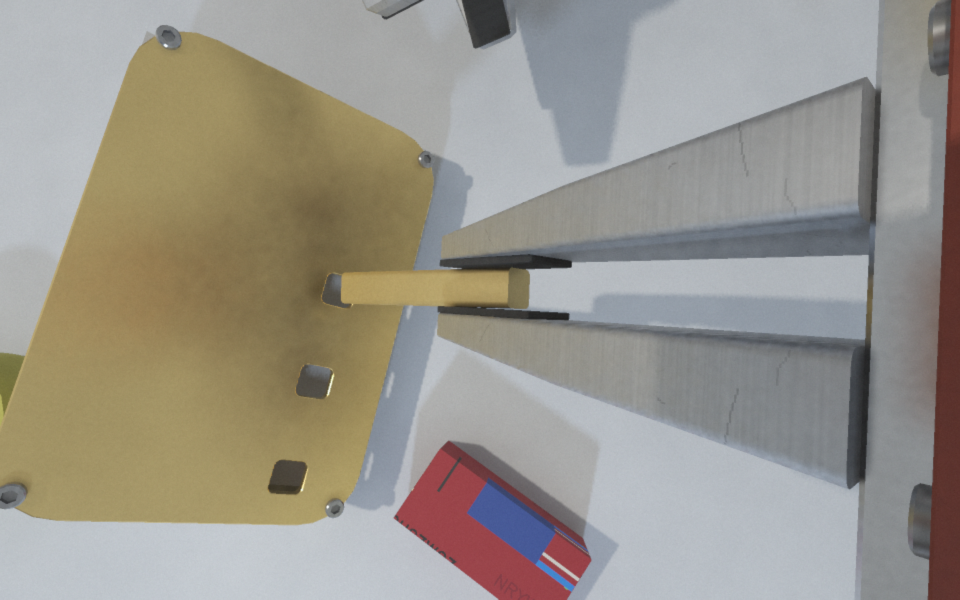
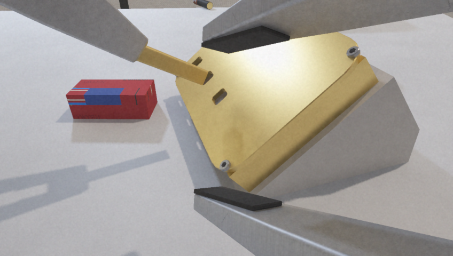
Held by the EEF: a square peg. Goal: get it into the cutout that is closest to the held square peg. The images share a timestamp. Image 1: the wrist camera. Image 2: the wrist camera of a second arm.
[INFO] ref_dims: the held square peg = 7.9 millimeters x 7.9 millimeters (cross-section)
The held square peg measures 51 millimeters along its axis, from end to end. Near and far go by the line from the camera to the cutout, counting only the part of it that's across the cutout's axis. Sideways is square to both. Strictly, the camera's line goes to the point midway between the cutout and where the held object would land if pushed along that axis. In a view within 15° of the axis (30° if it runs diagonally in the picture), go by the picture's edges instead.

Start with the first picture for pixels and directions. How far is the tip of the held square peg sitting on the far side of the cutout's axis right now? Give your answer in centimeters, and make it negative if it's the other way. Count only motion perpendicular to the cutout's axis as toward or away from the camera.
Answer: -0.11

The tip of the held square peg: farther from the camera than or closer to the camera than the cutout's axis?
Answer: Closer

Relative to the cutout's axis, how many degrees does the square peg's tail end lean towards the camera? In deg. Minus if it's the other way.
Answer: -21

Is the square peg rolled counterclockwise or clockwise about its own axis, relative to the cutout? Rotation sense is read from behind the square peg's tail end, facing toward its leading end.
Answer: Counterclockwise

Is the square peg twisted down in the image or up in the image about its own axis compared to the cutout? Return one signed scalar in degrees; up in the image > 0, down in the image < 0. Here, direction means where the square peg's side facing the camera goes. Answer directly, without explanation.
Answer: -12

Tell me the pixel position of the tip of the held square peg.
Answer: (353, 288)

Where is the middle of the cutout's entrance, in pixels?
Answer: (339, 291)

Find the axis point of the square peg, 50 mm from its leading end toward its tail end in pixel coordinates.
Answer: (516, 288)

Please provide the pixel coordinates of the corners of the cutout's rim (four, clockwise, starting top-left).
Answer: (328, 271), (358, 280), (350, 310), (320, 302)

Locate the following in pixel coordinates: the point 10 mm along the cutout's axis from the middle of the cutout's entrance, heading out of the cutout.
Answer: (350, 291)

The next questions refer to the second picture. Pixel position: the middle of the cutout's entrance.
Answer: (219, 96)

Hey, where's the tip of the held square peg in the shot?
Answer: (202, 76)

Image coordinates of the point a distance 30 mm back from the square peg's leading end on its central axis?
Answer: (149, 55)

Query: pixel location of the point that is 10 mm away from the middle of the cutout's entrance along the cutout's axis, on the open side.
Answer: (207, 85)

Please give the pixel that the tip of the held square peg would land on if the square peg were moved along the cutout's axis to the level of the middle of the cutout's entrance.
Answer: (221, 95)

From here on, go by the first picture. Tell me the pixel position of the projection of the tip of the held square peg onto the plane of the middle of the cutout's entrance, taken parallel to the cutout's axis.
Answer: (336, 288)
